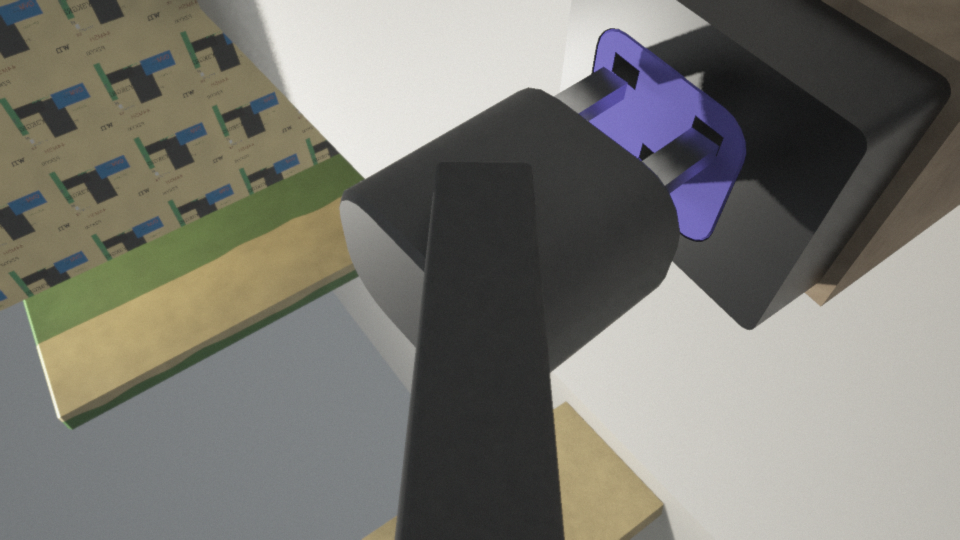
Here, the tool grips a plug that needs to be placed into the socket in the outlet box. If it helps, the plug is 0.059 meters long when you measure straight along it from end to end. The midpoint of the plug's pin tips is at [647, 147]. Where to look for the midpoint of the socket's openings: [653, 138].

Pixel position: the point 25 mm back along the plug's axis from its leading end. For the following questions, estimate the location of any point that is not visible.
[557, 209]

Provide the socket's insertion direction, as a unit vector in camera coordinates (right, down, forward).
[0.82, -0.46, 0.33]

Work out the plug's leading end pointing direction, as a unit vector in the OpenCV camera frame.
[0.76, -0.52, 0.38]

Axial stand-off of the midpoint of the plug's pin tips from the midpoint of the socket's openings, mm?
3 mm

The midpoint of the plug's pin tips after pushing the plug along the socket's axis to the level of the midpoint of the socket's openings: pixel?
[657, 142]

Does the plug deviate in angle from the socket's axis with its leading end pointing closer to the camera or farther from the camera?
Farther

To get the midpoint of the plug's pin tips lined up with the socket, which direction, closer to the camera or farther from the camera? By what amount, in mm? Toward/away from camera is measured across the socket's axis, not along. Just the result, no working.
1 mm farther

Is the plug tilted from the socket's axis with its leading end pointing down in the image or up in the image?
Up

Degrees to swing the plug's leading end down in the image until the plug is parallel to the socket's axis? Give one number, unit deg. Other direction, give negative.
4.3
